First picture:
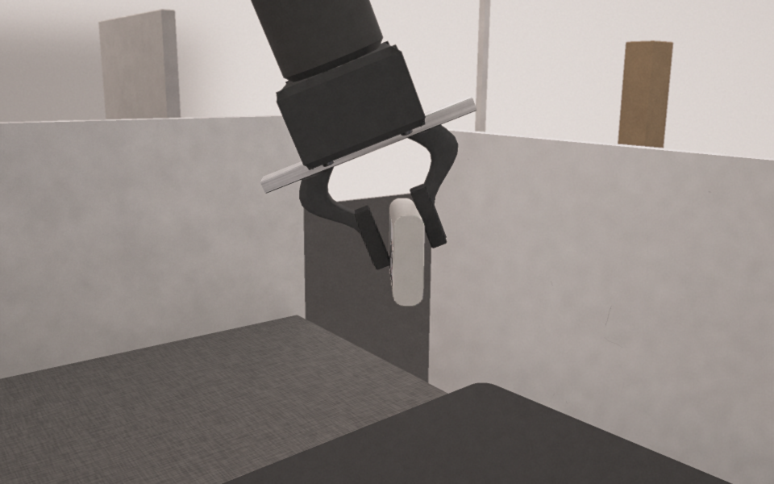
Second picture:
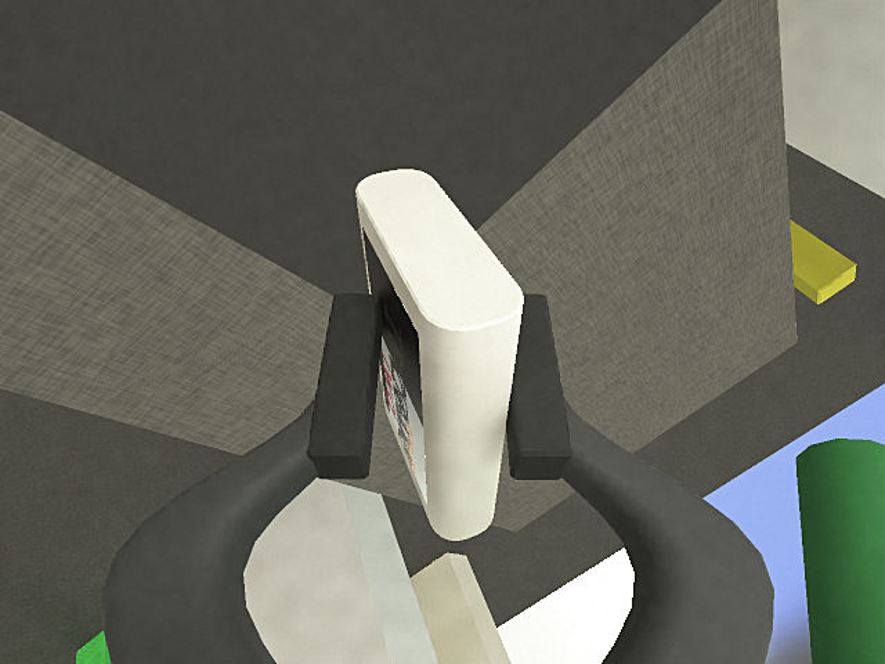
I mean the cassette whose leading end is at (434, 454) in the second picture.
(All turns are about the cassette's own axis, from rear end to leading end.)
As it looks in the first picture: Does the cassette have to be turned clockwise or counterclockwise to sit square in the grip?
Counterclockwise
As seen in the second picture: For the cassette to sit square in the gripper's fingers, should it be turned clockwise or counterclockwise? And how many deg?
22° clockwise
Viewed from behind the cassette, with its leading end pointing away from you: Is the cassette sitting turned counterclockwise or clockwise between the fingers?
Counterclockwise
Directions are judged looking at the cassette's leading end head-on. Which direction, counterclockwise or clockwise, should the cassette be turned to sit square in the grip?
Counterclockwise
